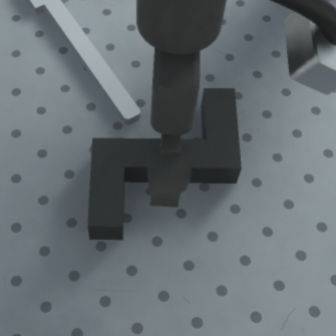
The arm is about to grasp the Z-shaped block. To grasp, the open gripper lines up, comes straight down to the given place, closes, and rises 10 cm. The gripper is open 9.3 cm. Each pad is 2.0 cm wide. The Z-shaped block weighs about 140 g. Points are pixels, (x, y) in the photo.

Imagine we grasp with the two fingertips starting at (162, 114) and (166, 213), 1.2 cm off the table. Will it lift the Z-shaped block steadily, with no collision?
Yes
